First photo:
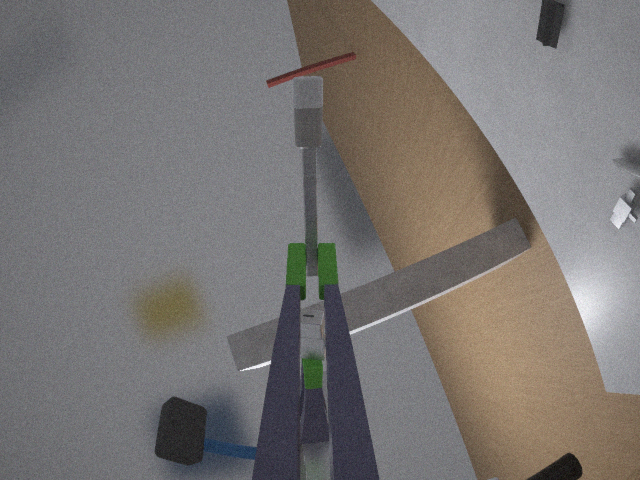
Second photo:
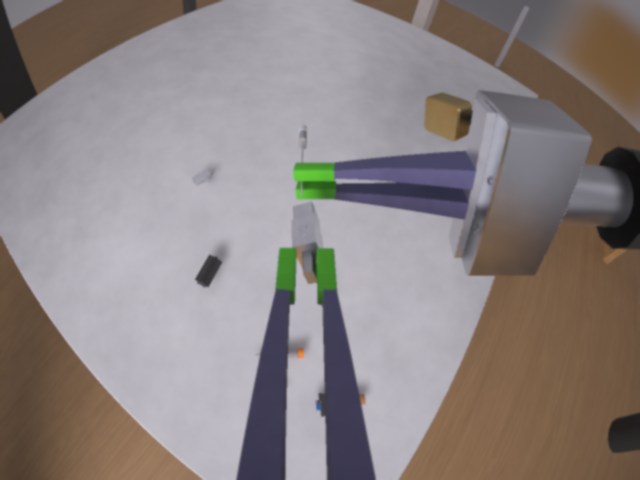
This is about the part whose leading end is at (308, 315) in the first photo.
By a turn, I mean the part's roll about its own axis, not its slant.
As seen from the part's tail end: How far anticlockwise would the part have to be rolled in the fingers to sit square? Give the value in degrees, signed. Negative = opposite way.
-17

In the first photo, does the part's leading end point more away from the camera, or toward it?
toward

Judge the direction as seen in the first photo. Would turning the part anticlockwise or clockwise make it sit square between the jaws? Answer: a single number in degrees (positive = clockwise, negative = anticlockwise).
-17
